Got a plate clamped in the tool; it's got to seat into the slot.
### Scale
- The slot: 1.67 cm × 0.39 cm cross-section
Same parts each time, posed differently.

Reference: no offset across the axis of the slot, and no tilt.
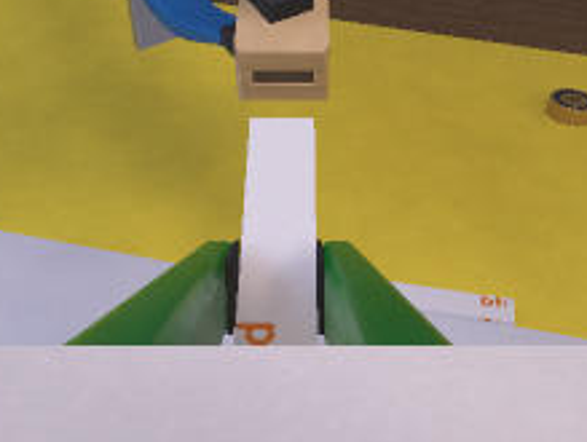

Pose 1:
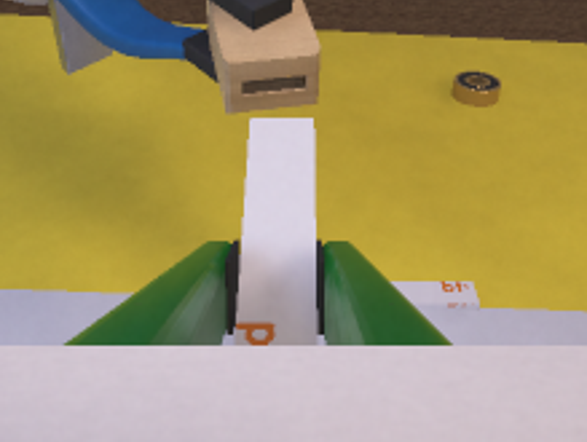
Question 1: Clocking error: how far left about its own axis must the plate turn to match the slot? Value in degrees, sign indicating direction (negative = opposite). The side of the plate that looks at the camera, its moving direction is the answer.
-2
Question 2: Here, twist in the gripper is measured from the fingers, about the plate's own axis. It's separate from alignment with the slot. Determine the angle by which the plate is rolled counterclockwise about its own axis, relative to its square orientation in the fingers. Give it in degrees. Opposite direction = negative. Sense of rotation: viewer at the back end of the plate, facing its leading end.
0
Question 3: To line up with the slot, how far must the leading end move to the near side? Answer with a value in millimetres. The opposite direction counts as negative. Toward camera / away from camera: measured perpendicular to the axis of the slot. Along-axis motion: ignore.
4
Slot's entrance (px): x=274, y=85
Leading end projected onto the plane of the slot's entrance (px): x=275, y=99
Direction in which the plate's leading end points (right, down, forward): [0.00, -0.77, 0.64]

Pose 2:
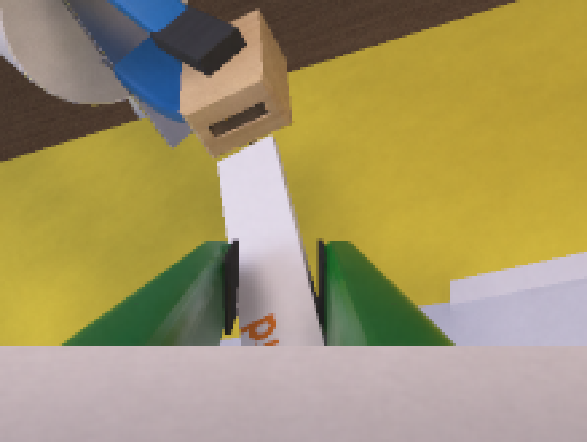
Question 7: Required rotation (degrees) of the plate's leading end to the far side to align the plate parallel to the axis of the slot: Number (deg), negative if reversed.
-6
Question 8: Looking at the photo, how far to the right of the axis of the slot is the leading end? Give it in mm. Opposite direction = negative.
2
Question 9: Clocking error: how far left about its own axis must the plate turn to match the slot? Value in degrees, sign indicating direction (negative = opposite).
1
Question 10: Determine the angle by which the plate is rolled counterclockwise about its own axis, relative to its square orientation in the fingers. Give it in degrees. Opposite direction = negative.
25
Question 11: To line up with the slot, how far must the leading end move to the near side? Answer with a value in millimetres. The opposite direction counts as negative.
4
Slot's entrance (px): x=238, y=120
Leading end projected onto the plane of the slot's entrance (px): x=246, y=133
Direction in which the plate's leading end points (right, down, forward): [-0.15, -0.63, 0.76]

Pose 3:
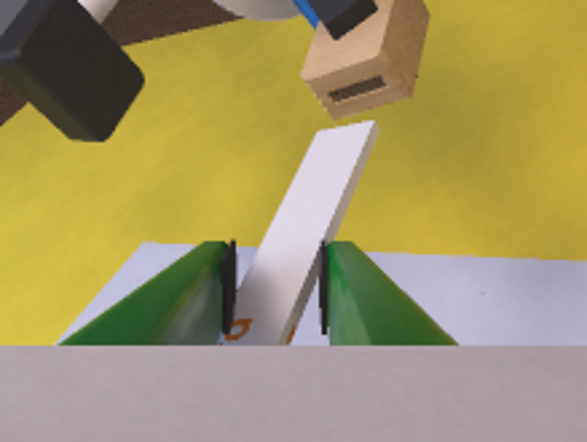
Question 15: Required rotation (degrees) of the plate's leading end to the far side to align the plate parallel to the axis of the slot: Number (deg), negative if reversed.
-6
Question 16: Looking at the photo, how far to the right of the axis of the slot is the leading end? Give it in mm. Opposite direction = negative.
1
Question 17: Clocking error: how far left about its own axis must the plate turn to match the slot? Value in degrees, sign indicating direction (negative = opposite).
5
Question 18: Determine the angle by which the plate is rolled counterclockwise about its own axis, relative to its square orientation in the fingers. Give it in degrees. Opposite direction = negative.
26
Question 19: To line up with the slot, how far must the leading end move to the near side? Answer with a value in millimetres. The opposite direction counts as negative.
-3
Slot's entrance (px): x=356, y=90
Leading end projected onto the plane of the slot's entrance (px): x=361, y=84
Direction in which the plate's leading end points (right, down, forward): [0.32, -0.72, 0.62]

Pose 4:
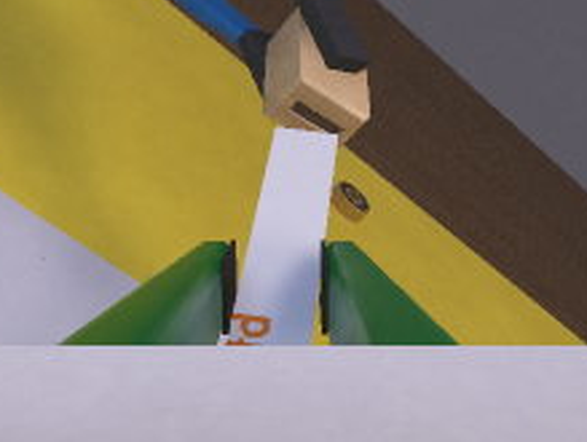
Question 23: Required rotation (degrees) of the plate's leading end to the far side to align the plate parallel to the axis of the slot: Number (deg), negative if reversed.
-5
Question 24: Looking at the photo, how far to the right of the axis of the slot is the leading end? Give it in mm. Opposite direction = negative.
-3
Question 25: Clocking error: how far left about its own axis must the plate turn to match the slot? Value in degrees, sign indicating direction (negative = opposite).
-33
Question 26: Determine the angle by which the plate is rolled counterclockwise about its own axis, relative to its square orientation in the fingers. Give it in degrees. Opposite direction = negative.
-4
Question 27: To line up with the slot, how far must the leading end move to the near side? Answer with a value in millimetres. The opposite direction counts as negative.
-10
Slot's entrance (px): x=316, y=120
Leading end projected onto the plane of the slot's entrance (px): x=306, y=90
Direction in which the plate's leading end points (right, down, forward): [0.11, -0.71, 0.70]

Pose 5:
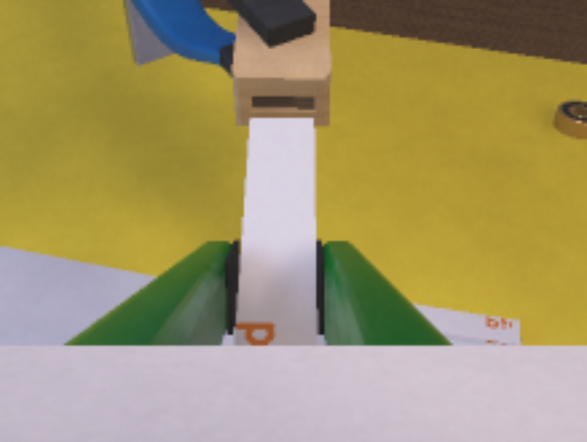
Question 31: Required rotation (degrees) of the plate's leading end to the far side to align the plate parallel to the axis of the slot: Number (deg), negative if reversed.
0
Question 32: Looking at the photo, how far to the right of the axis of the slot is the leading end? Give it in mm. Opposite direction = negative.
0
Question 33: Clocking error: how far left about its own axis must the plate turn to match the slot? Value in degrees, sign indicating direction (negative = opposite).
0
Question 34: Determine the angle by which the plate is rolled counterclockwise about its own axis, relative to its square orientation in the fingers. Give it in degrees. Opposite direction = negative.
0
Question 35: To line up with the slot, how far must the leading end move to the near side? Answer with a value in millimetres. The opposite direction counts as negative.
0
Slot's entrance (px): x=283, y=103
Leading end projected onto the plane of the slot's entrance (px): x=283, y=104
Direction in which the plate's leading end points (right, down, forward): [0.00, -0.77, 0.64]

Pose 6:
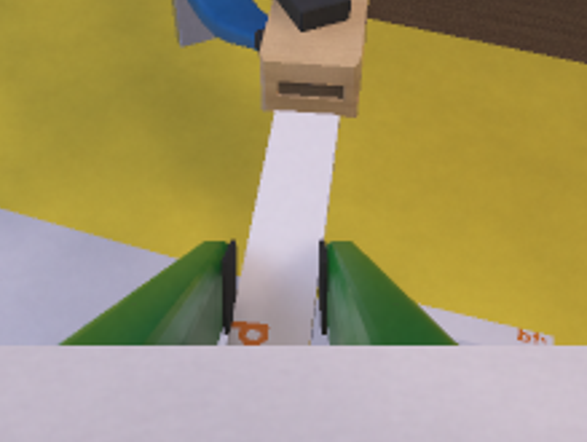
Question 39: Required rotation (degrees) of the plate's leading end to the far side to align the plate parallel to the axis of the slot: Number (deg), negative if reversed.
2
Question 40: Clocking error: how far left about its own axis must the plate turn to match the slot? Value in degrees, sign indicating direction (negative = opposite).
0
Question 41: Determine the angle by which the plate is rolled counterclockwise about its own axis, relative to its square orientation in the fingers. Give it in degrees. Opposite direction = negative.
0
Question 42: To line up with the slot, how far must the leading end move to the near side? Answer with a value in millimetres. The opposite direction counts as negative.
4
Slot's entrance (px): x=310, y=91
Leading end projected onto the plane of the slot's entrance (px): x=309, y=104
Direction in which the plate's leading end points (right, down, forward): [0.11, -0.79, 0.61]

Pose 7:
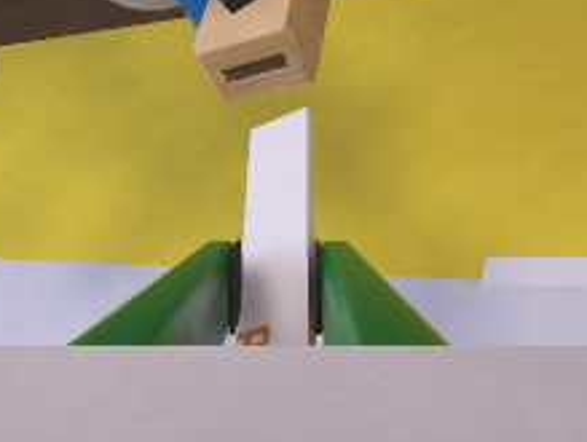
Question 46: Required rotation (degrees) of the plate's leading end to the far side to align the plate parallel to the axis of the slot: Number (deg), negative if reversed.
-4
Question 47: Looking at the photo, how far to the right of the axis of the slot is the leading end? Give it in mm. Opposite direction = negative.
10
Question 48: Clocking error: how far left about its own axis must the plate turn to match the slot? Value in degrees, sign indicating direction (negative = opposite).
-5
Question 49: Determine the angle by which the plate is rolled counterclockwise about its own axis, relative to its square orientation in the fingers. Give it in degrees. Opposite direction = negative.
27
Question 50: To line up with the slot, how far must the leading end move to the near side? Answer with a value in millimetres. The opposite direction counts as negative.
13
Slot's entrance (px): x=254, y=69
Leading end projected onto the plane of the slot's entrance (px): x=282, y=119
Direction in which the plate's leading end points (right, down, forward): [0.00, -0.77, 0.64]
